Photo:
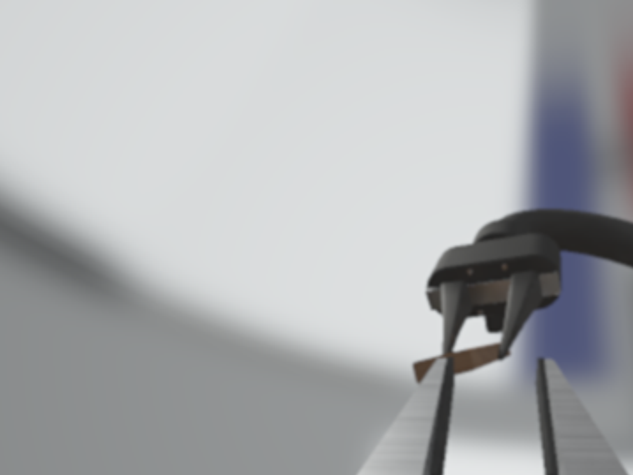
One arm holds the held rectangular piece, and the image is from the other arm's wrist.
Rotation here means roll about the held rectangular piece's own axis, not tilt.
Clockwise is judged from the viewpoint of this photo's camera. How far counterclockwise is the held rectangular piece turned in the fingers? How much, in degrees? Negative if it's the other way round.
8
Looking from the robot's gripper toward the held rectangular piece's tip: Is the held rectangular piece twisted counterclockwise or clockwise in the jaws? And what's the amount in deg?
clockwise, 8°
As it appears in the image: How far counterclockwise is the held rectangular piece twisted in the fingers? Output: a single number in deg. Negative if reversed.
8
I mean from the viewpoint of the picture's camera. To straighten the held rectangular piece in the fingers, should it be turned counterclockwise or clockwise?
clockwise
